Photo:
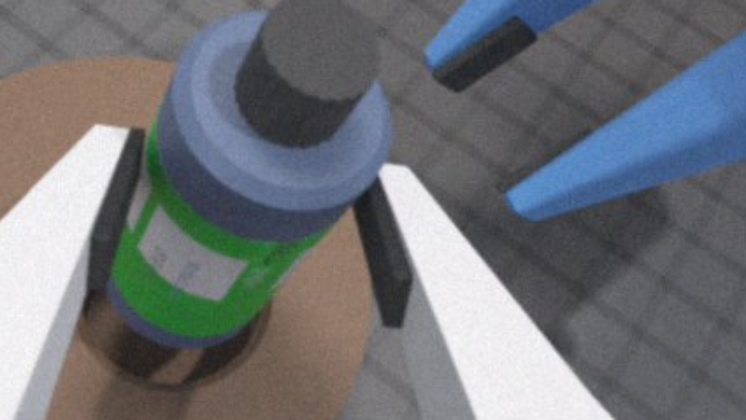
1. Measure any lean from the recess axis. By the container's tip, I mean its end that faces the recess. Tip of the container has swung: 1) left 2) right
1

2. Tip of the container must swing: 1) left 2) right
2

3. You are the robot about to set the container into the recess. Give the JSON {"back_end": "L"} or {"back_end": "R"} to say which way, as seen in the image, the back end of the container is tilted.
{"back_end": "R"}

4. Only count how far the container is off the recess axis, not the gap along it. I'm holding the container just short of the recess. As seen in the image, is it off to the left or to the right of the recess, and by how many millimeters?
To the right, 1 mm

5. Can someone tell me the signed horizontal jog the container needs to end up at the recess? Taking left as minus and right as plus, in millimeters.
-1 mm

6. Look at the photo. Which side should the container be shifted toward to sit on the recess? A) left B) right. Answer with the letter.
A

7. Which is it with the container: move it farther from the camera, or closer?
Move it closer to the camera, 3 mm.
